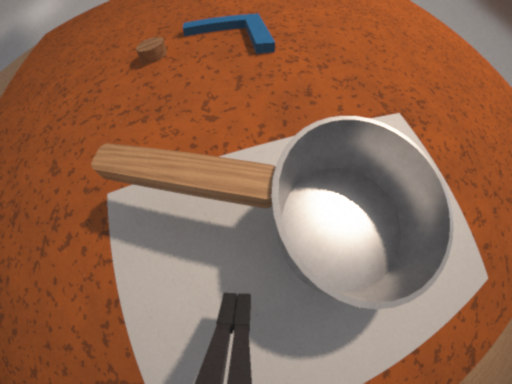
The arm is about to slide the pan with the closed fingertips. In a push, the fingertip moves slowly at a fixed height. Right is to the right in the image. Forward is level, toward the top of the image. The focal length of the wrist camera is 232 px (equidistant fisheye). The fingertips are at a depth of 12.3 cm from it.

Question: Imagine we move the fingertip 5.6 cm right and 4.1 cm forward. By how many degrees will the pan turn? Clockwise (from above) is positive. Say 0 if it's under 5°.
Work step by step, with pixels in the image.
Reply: The push goes from [237, 298] to [327, 230].
In the image, it goes mostly right.
The center of mass is at [343, 215]. Projected to the push's height, it's at [347, 212].
The push's line passes through the center of mass.
Pushing right, through the center of mass, slides it with almost no turn.
Answer: 0
